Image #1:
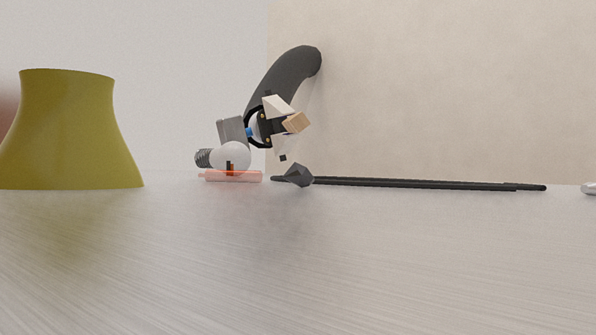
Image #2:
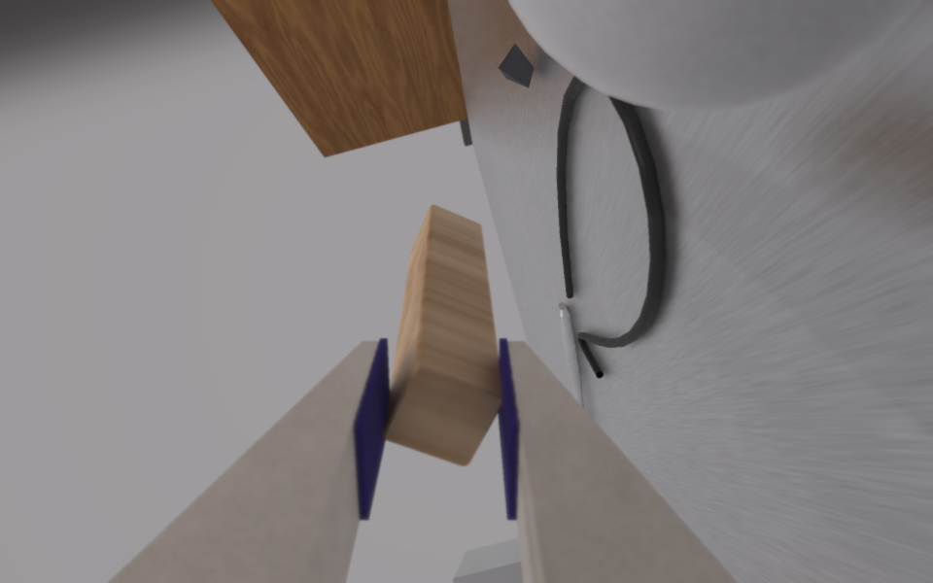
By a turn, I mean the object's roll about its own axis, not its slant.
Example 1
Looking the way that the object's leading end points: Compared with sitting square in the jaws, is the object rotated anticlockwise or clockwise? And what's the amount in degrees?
Clockwise, 24.2 deg
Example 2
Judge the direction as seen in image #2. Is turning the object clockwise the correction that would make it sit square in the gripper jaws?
No
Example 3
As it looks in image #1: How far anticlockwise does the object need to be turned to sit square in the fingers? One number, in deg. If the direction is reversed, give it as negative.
-24.2
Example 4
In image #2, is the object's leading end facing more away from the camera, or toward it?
Away
